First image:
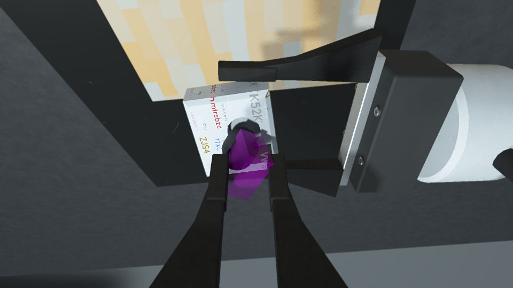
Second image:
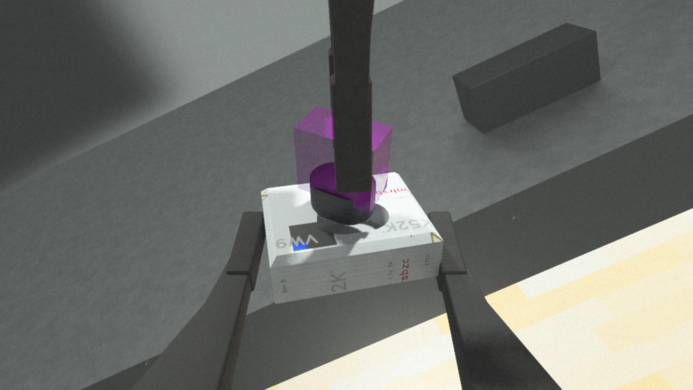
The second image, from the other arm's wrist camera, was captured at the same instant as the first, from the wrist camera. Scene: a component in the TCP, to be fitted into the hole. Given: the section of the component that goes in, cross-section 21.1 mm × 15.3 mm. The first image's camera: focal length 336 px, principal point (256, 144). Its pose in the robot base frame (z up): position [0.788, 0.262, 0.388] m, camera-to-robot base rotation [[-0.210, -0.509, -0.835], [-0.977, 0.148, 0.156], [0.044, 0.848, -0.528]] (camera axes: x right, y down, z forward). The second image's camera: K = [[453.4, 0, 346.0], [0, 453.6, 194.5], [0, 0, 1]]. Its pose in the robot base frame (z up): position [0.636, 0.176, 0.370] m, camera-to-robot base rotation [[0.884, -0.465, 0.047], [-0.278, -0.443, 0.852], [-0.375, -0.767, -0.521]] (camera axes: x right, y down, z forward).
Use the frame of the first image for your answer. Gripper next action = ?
Tilt the component's tail end 11° left, pivoting on its leading end. Twist it 39° counterclockwise, as seen from its tail end. Shift the component 3.5 mm right and 3.3 mm towards the camera. Then guide it straight in.
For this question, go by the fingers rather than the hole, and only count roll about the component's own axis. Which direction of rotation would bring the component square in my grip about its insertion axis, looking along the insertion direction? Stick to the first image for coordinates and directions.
Counterclockwise
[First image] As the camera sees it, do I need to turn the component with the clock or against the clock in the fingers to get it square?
against
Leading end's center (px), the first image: (238, 142)
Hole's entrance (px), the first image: (244, 135)
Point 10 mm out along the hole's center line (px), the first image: (244, 146)
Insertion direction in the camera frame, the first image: [-0.02, -0.60, 0.80]
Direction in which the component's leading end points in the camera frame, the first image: [-0.21, -0.57, 0.79]
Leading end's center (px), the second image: (342, 206)
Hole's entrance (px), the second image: (353, 216)
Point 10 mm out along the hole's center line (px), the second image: (352, 189)
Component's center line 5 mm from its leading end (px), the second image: (342, 194)
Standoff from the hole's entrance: 1.9 mm
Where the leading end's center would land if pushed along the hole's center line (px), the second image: (342, 211)
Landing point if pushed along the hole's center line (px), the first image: (238, 140)
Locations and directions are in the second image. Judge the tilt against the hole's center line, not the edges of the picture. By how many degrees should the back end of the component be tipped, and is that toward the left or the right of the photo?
2°, toward the left.
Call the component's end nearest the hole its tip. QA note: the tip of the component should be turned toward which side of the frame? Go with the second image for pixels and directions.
Right
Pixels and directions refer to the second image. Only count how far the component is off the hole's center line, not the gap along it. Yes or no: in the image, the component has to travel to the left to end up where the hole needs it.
No
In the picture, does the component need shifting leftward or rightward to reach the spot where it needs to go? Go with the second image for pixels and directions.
It needs shifting rightward.
